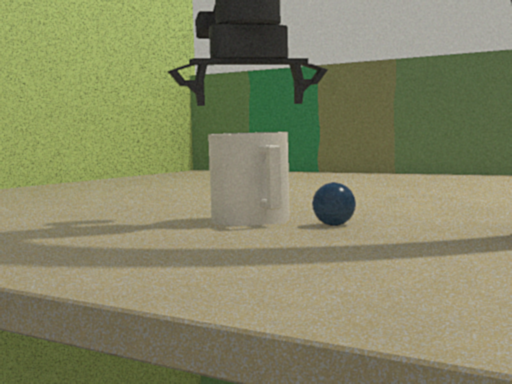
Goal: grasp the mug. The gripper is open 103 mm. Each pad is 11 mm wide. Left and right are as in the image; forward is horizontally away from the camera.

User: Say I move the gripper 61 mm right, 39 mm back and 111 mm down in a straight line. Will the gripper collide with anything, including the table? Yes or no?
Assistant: Yes
